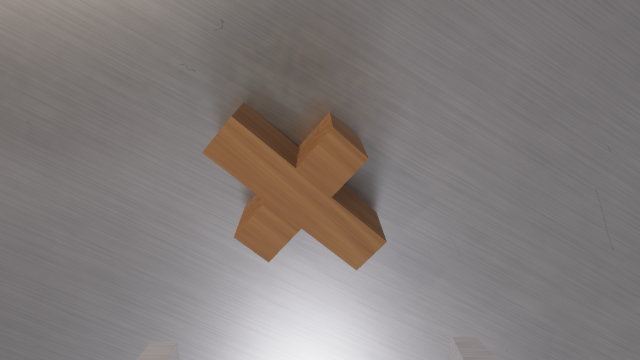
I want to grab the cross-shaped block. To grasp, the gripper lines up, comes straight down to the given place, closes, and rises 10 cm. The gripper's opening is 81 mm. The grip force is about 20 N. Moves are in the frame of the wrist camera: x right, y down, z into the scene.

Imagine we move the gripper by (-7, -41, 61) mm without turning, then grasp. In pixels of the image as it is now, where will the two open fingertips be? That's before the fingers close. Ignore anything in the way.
(211, 203) and (391, 201)

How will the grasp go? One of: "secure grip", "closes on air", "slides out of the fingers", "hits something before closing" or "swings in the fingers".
closes on air

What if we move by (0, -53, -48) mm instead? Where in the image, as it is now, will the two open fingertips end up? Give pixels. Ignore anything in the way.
(85, 171) and (533, 166)

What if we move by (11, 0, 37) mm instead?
(239, 312) and (446, 309)

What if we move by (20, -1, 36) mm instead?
(264, 310) and (471, 306)

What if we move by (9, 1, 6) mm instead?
(215, 346) and (472, 342)

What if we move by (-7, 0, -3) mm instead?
(149, 358) and (427, 352)
